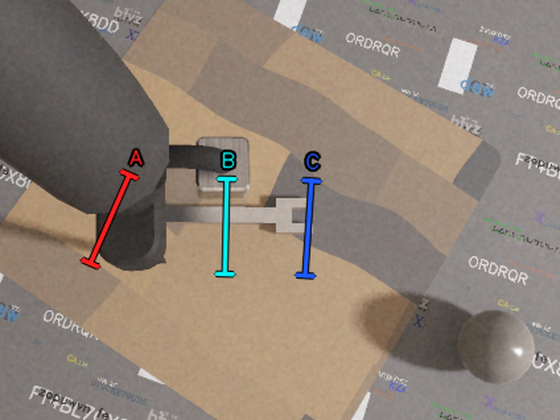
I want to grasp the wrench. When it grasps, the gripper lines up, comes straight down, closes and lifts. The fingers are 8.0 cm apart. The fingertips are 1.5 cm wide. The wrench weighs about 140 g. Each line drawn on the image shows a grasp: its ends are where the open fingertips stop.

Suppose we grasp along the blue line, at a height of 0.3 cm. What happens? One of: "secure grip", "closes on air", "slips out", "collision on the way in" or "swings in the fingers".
secure grip
